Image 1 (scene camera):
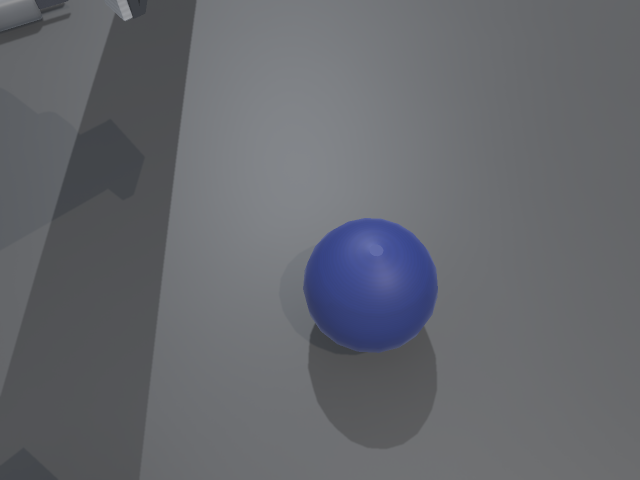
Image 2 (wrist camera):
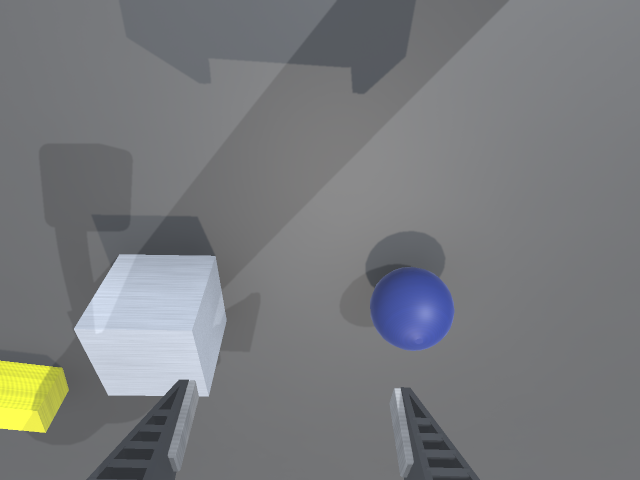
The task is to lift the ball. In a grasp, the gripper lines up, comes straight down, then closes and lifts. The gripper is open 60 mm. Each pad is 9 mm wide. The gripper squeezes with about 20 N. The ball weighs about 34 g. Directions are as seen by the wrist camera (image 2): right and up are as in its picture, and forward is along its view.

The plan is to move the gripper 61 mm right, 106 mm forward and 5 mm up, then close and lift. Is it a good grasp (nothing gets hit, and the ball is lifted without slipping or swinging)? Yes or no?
Yes
